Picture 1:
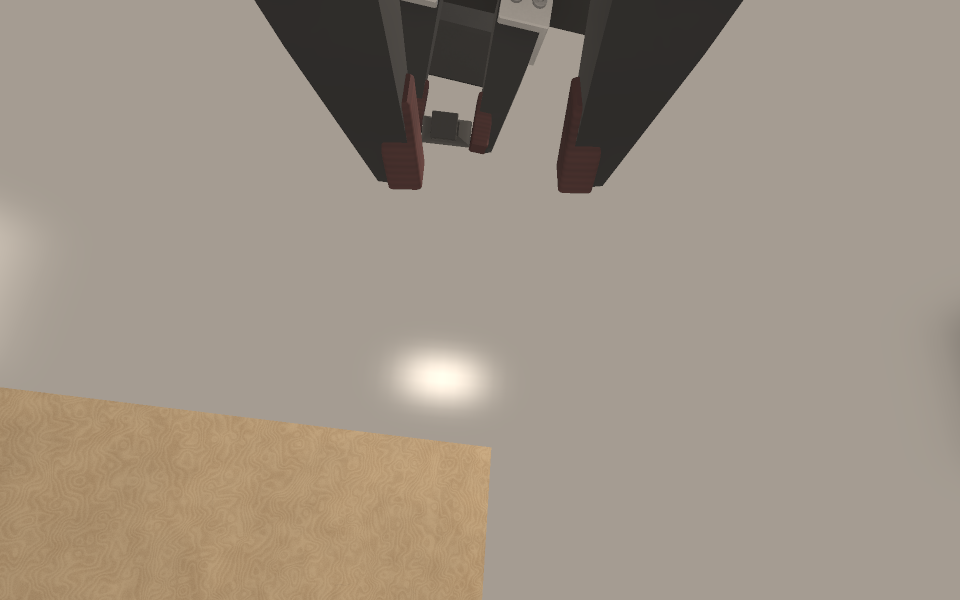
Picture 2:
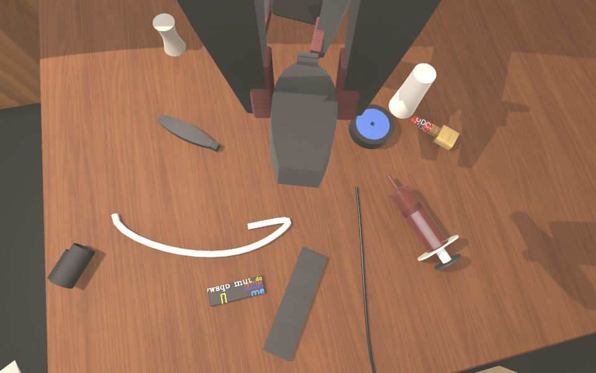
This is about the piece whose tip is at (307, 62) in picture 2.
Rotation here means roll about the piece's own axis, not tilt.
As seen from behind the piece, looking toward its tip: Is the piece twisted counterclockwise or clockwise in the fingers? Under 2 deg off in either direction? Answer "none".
clockwise
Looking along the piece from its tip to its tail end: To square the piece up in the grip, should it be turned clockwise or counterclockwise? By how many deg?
clockwise, 5 deg
